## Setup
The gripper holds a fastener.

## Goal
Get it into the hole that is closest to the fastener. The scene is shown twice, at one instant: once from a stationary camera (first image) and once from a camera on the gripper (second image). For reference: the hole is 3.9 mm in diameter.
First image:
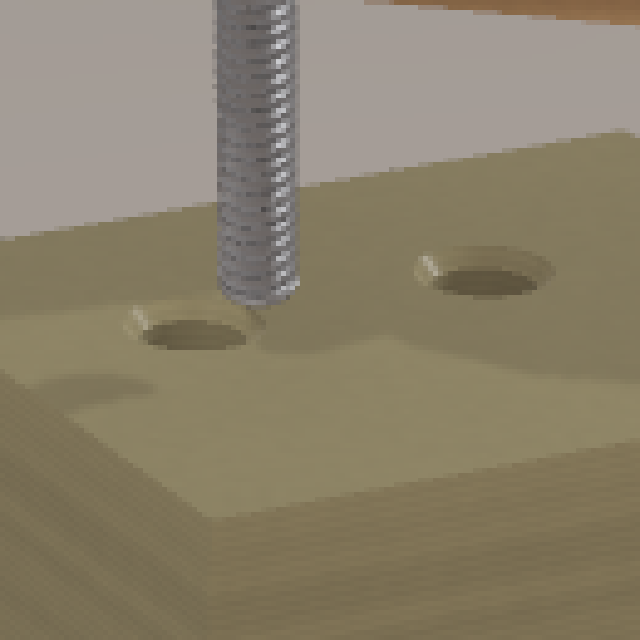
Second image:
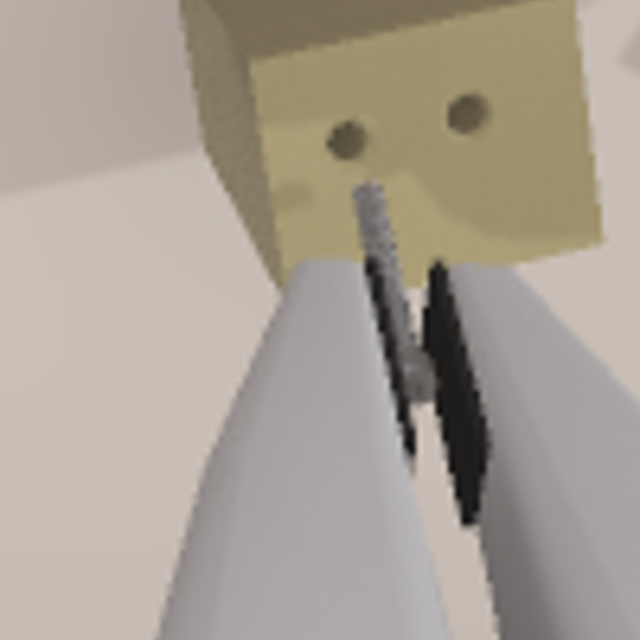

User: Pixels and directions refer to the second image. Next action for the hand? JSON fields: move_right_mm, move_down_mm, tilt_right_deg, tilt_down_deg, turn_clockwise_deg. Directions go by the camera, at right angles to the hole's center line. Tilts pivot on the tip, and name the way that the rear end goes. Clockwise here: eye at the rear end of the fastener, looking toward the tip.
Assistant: {"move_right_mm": -1.1, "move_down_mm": -3.7, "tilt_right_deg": 8, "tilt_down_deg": -16, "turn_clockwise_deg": 0}
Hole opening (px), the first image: (193, 323)
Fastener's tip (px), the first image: (258, 284)
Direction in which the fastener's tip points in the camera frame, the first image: [0.06, 0.71, 0.71]
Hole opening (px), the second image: (349, 144)
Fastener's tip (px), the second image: (367, 191)
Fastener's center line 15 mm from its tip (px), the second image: (391, 305)
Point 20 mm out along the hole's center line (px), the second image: (415, 234)
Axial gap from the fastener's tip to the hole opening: 2.8 mm
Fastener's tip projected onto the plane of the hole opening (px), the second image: (358, 179)
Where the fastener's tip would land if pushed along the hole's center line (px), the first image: (255, 357)
